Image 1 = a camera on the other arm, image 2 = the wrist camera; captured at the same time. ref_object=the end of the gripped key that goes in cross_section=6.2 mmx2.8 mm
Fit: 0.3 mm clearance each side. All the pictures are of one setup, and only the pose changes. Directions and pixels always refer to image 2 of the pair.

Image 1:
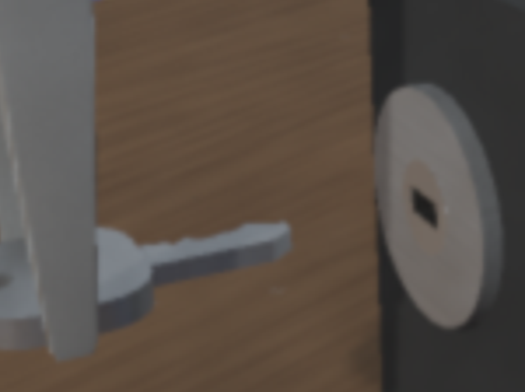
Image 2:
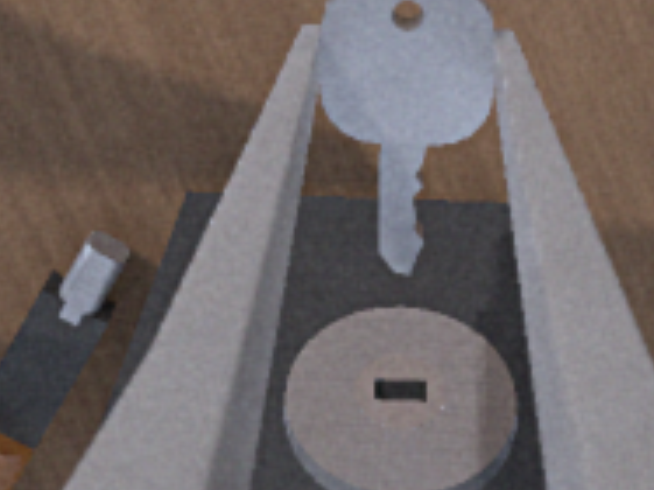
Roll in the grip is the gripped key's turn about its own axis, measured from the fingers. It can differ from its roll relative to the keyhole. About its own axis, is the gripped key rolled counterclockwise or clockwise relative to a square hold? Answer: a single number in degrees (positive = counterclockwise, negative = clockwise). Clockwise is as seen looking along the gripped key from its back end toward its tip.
0.0
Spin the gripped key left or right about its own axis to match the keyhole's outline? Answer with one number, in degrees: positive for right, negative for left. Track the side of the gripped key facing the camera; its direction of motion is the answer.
0.0
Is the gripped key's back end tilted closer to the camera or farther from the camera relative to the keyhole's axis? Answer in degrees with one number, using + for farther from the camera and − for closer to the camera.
0.0
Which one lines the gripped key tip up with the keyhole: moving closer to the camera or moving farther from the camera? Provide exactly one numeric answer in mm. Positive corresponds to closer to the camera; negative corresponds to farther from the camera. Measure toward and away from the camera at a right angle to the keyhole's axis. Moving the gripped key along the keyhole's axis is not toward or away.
0.0
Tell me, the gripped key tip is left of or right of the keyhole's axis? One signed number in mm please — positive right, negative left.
0.0
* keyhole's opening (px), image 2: [400, 390]
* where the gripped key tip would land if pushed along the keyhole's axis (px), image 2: [400, 390]

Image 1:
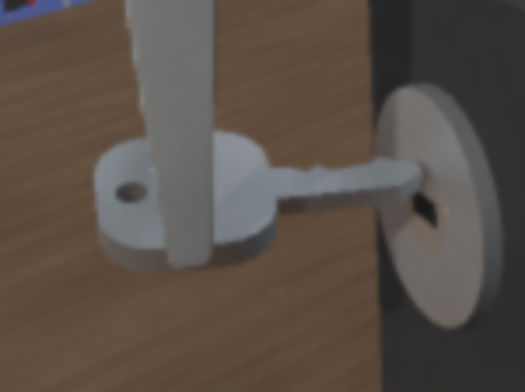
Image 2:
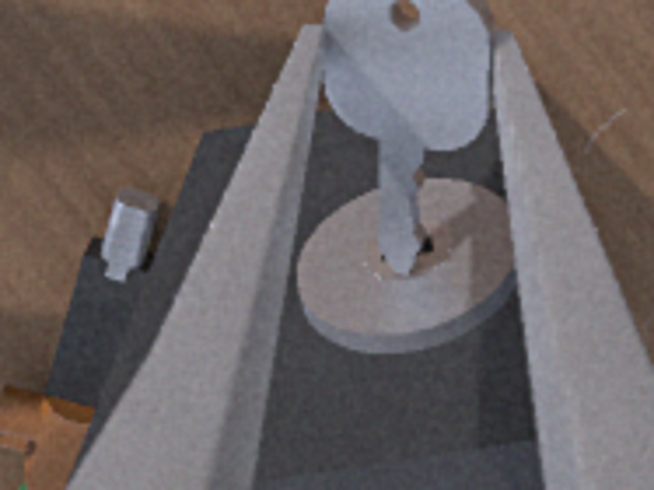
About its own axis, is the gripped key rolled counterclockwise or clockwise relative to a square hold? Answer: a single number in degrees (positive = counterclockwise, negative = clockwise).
-17.4
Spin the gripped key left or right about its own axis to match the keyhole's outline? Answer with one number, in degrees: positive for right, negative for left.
17.4
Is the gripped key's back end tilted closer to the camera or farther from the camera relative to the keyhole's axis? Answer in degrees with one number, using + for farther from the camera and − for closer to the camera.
-2.4
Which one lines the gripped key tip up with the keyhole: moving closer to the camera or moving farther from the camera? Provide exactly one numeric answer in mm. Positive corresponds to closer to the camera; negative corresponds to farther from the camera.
-4.4
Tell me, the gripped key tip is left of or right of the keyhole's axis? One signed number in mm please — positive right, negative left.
-0.9
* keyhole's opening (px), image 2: [407, 248]
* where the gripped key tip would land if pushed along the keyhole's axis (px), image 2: [405, 271]

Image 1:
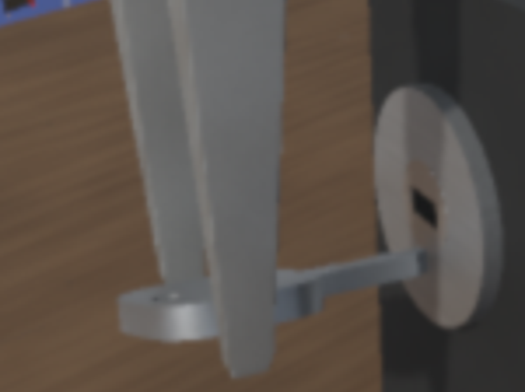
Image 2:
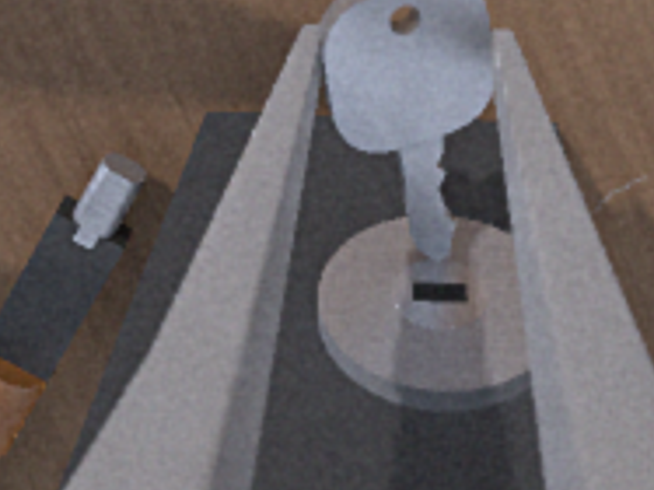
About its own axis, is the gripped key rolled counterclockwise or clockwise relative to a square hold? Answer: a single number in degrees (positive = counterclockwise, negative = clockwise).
18.7
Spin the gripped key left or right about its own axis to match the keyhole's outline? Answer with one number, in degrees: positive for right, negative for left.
-18.3
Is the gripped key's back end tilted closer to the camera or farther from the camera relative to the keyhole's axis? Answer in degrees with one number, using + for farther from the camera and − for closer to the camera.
-5.7
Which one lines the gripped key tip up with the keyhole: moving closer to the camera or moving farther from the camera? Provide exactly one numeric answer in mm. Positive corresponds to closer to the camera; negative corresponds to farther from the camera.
7.1
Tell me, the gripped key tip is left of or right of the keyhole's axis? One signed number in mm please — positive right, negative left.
-0.3
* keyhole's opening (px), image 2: [439, 292]
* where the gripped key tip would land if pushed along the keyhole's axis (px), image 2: [438, 254]

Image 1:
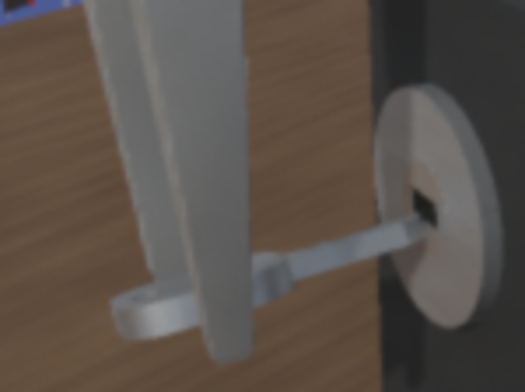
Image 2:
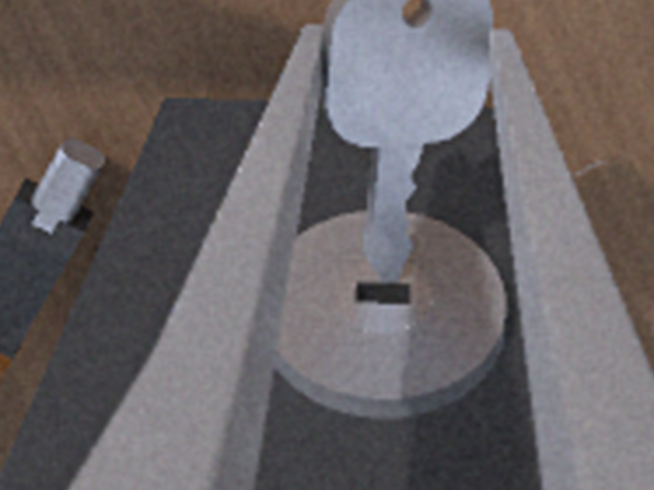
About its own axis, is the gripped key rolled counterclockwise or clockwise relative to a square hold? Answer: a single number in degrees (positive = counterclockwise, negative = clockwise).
21.0
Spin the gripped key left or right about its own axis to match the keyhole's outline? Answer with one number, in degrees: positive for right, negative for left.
-20.7
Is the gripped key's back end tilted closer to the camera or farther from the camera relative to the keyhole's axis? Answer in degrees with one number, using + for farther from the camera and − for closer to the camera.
7.6
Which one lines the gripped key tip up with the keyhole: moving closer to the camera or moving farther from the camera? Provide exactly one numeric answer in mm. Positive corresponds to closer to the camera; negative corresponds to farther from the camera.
2.6
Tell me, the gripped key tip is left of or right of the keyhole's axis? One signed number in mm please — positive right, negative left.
0.5
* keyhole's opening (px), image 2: [383, 293]
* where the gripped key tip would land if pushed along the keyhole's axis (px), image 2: [387, 277]

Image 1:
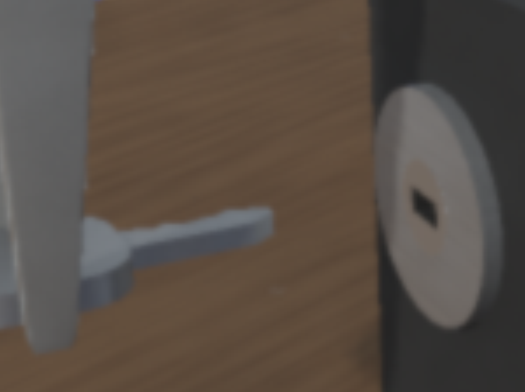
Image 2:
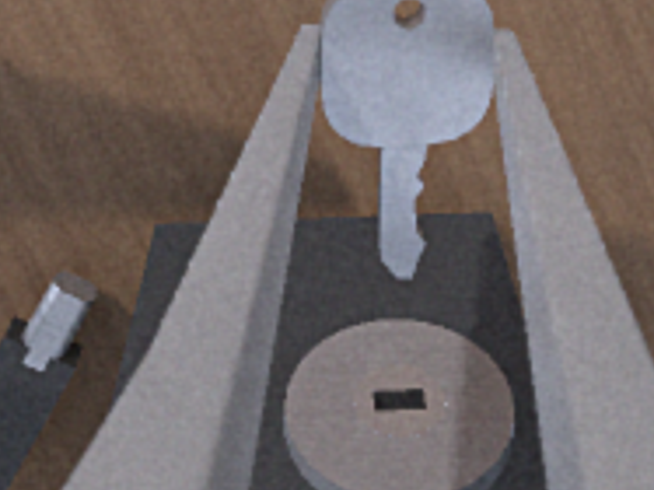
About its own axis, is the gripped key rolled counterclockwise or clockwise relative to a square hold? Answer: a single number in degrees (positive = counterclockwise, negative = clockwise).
9.8
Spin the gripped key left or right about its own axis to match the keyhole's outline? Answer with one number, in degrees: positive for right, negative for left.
-3.5
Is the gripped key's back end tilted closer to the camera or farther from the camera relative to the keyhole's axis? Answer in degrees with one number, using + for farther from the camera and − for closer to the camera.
0.0
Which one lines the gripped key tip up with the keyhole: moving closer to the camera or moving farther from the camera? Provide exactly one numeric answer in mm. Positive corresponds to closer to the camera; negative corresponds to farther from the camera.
-2.5
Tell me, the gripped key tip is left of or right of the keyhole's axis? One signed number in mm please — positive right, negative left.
0.2
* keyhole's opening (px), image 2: [399, 400]
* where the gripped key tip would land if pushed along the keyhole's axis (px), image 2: [400, 415]

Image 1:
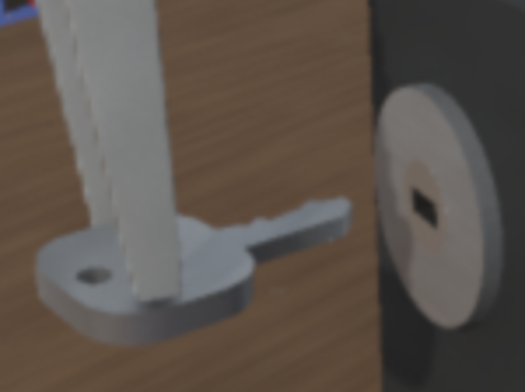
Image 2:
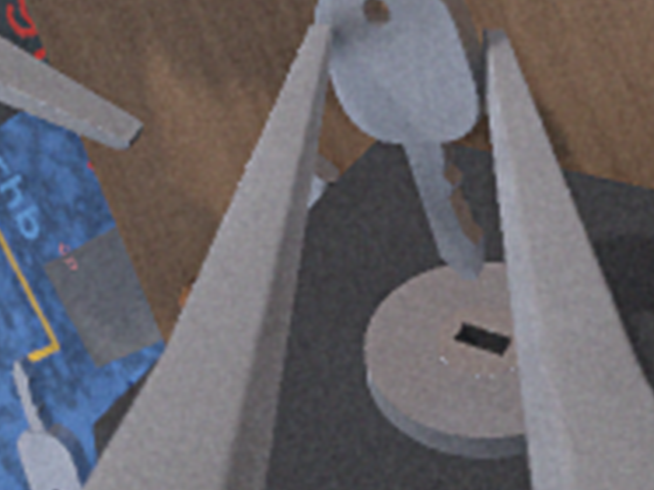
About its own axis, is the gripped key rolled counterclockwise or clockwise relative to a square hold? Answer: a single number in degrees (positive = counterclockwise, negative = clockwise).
-32.1
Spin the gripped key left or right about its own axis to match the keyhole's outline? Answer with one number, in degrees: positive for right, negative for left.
3.4
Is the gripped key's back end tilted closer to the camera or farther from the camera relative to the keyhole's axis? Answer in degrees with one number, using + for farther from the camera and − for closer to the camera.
5.5
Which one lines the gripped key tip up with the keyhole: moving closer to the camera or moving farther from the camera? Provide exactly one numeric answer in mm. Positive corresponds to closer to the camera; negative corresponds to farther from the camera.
-1.5
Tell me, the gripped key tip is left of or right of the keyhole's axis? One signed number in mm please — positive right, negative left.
-0.6
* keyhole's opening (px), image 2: [483, 339]
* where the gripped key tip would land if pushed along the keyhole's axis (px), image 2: [478, 348]
